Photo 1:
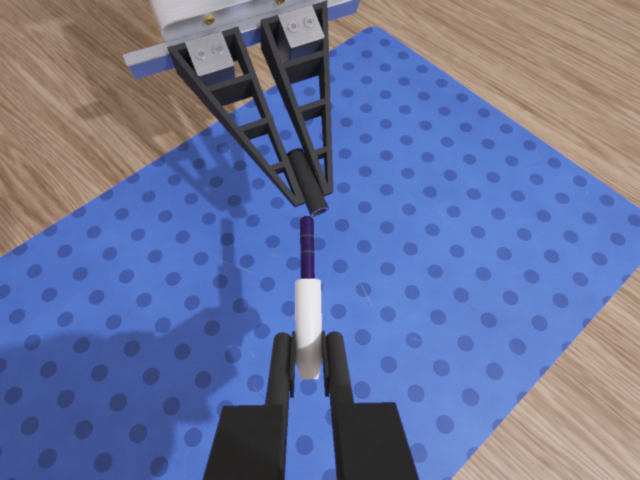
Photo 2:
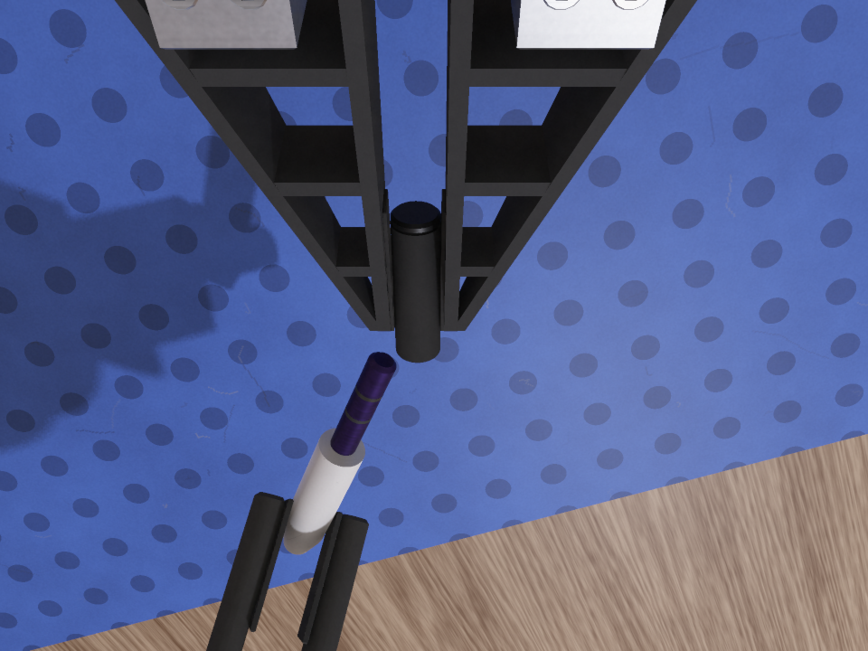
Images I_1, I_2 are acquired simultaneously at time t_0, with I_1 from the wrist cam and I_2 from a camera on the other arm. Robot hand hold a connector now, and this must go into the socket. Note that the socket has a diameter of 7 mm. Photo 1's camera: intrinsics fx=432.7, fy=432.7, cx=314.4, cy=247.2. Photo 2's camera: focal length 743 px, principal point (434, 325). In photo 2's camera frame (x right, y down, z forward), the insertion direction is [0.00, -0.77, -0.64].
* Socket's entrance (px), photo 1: (319, 212)
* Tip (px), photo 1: (306, 217)
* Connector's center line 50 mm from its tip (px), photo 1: (308, 326)
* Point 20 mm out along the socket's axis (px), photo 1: (336, 249)
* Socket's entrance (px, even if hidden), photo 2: (418, 347)
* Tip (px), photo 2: (383, 359)
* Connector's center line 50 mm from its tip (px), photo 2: (319, 496)
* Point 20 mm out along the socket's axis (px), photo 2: (419, 413)
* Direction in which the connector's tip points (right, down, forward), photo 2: [0.37, -0.71, -0.60]
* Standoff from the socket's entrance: 1 mm
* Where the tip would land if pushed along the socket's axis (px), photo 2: (383, 355)
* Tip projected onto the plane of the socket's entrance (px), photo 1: (305, 215)

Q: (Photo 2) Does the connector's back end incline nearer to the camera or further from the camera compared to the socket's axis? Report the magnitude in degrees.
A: Further, 2 deg

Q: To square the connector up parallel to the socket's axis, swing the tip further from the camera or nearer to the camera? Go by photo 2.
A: Further

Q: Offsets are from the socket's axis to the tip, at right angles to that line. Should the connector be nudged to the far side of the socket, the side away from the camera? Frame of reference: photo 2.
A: Yes

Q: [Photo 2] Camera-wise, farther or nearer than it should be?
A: Nearer
